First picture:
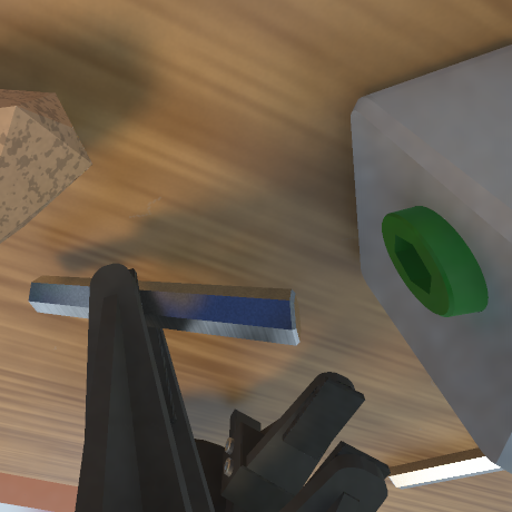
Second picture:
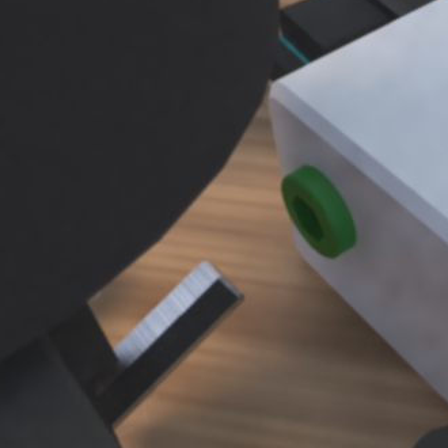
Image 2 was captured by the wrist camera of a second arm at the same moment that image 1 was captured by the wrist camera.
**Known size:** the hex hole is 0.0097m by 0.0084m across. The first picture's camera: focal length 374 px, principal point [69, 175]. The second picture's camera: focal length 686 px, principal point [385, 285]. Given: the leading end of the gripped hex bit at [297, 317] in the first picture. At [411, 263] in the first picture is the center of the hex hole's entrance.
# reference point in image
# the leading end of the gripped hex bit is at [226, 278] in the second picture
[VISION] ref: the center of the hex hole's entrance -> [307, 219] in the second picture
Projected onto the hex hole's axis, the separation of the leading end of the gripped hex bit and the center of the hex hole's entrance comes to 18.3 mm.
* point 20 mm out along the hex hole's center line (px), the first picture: [277, 293]
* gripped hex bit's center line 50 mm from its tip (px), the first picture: [65, 295]
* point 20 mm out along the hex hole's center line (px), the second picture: [207, 279]
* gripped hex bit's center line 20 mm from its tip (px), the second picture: [133, 370]
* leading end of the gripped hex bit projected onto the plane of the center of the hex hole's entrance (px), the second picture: [320, 221]
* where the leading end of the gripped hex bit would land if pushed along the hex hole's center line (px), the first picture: [422, 292]

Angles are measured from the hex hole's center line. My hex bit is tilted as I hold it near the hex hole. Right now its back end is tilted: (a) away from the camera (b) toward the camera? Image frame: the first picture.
a

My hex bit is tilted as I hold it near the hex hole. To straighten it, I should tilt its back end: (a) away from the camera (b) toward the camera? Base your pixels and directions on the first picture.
b

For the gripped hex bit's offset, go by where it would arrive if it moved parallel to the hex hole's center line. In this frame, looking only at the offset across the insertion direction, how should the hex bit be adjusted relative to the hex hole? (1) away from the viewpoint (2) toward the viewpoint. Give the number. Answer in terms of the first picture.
2

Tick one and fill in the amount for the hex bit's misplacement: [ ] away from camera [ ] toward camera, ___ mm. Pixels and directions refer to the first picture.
Away from camera, 2 mm

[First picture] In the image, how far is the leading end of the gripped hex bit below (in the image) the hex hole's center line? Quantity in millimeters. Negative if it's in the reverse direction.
4

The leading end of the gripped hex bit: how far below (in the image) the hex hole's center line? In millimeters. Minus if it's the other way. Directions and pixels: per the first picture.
4

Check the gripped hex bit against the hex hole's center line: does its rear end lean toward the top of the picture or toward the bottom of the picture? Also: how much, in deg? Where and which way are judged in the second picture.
down, 13 deg

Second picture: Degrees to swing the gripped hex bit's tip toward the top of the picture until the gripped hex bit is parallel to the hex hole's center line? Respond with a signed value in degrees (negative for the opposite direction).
-13
